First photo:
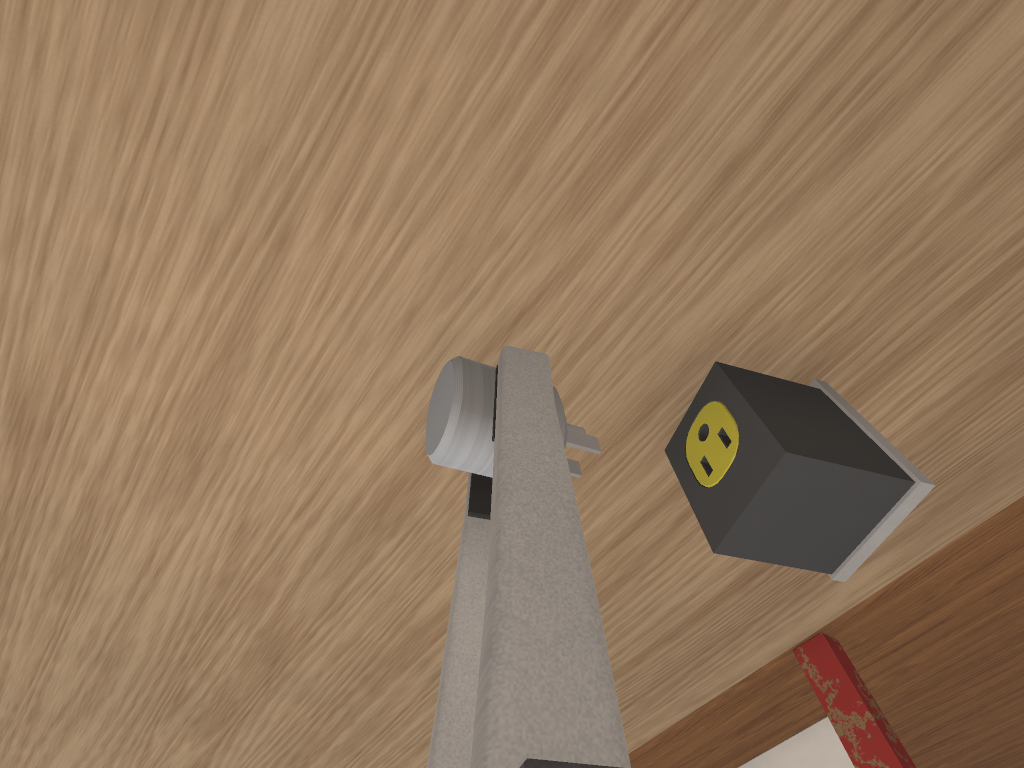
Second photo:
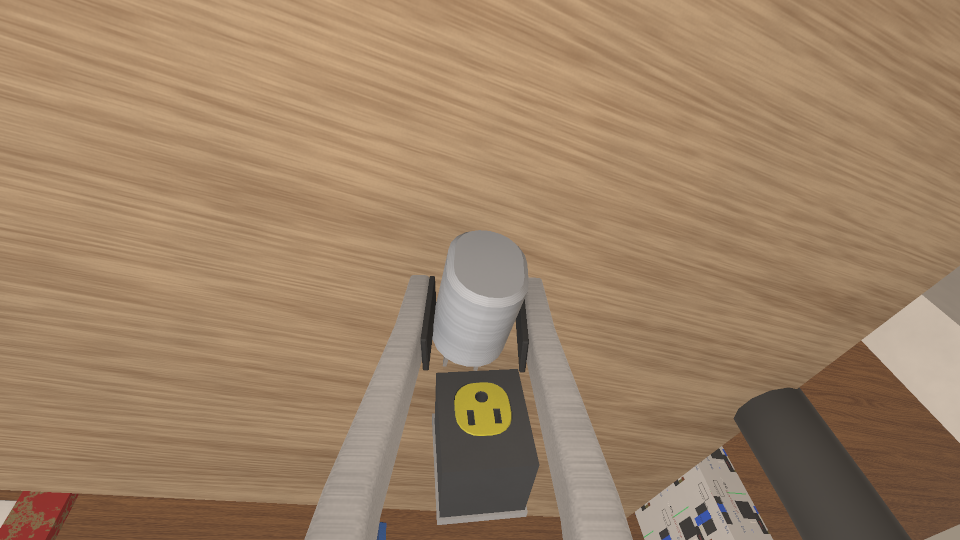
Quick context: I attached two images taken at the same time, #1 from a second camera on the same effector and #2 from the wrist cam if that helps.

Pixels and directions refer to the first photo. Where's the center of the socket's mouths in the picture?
[709, 442]
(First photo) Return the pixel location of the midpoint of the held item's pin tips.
[586, 447]
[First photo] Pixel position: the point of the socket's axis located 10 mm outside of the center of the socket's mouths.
[684, 437]
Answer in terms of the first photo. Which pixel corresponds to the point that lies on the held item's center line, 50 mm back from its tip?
[450, 409]
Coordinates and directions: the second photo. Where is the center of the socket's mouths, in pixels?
[483, 407]
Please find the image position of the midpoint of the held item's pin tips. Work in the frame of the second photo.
[460, 352]
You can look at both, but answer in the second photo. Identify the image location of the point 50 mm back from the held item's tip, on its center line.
[487, 269]
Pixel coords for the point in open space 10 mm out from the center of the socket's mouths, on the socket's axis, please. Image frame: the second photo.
[484, 395]
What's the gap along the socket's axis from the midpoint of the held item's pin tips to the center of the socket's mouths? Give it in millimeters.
41.4 mm
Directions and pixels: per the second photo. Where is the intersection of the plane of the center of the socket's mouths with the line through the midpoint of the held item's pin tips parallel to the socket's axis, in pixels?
[456, 408]
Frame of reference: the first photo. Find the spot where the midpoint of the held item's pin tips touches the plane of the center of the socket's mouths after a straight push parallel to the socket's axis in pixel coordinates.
[692, 469]
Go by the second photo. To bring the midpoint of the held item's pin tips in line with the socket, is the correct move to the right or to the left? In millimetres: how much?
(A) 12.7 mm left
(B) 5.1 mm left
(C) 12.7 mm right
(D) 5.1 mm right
C
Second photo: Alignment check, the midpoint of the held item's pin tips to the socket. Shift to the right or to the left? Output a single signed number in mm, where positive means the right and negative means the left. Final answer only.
12.7
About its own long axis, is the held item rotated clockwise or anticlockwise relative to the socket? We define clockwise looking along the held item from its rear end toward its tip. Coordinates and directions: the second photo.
clockwise
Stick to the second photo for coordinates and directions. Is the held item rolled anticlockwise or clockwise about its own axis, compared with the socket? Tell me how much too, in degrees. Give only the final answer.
clockwise, 7°
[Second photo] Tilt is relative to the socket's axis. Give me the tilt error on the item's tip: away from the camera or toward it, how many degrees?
Away from the camera, 4°
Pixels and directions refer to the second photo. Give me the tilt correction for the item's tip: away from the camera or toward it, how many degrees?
Toward the camera, 4°
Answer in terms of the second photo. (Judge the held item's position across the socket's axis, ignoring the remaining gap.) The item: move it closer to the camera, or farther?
Farther
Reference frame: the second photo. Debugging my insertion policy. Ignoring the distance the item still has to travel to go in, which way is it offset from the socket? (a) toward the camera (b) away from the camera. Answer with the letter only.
a
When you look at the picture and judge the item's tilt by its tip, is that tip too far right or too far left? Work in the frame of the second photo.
The tip is too far left.
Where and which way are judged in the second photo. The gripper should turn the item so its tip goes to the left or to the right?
So the tip goes to the right.
